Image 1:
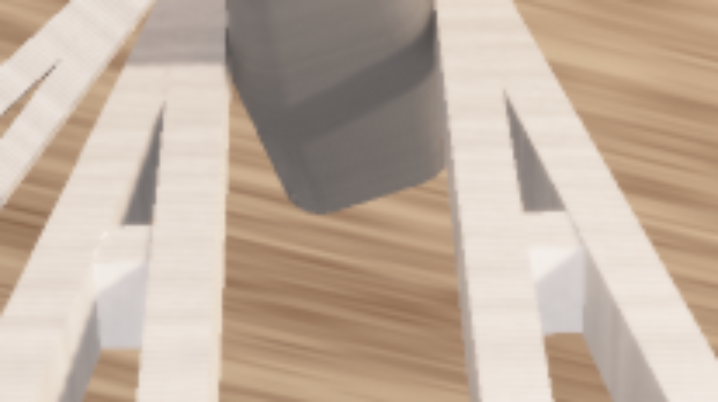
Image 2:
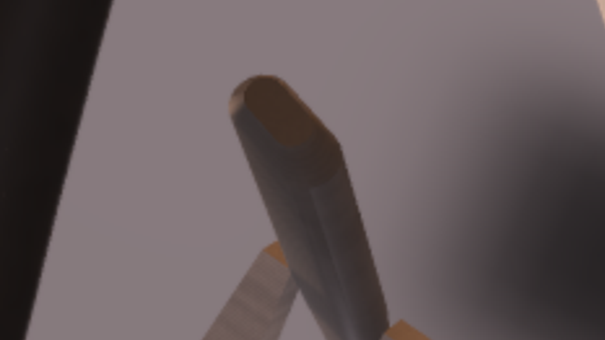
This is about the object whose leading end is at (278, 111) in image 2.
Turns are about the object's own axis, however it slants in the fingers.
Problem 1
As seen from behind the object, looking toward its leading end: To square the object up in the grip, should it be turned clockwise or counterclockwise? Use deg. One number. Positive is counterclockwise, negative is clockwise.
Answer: -16
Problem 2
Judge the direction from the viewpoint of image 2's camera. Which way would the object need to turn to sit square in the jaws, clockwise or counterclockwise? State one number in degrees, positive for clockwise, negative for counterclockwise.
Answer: -16
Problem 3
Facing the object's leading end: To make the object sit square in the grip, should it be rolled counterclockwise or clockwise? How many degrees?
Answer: Counterclockwise, 16°
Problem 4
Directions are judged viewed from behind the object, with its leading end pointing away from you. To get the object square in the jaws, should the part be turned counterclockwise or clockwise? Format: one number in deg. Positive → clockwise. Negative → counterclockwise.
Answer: 16
